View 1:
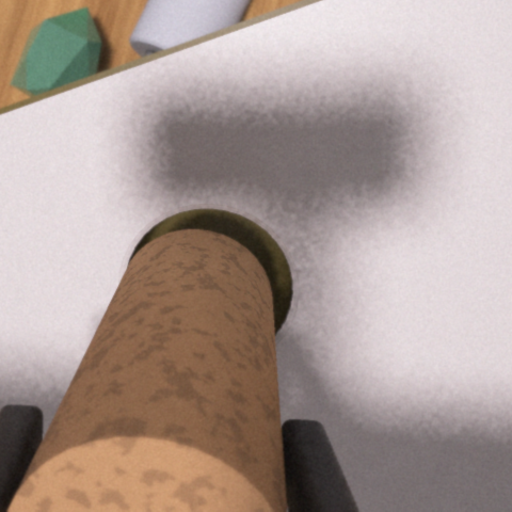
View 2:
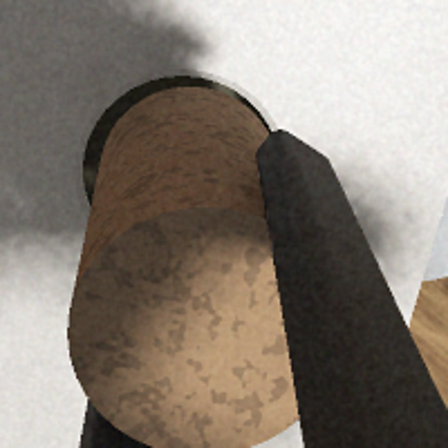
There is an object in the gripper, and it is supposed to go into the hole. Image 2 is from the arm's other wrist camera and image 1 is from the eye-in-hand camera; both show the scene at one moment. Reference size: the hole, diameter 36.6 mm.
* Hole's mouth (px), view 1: (207, 290)
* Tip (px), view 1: (195, 302)
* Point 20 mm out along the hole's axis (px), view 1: (201, 333)
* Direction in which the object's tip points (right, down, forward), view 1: [0.09, -0.28, 0.96]
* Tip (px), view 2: (189, 174)
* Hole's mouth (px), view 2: (181, 174)
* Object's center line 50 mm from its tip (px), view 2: (198, 279)
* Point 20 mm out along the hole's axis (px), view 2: (184, 208)
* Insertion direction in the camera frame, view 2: [-0.02, -0.33, 0.94]
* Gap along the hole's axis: 6.2 mm
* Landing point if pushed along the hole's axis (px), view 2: (187, 164)
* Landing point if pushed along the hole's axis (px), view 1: (197, 290)
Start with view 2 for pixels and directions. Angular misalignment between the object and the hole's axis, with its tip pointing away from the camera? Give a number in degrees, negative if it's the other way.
0
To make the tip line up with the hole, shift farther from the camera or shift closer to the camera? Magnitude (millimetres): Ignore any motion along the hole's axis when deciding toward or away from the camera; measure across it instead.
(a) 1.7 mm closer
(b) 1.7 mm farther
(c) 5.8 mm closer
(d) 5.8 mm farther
b
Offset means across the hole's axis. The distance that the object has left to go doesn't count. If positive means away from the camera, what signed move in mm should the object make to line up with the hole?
+1.7 mm
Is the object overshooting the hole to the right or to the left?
right
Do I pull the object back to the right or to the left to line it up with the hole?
left
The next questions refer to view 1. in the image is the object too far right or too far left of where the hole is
too far left
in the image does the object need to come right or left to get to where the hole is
right
